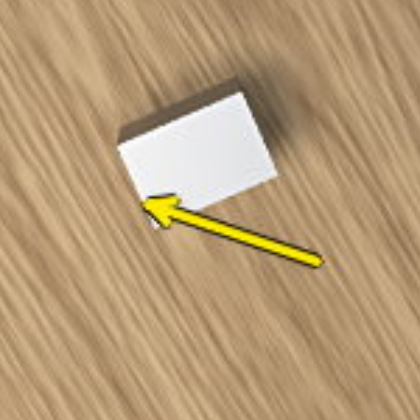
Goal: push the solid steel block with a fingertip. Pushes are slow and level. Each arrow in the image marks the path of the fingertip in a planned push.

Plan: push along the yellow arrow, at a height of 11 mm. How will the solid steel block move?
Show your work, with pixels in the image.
The push goes from (317, 261) to (149, 204).
In the image, it goes mostly left.
The center of mass is at (196, 150).
The push's line passes below the center of mass.
Pushing left, below the center of mass, turns it clockwise.
Answer: It slides, and turns clockwise by about 30° (seen from above).
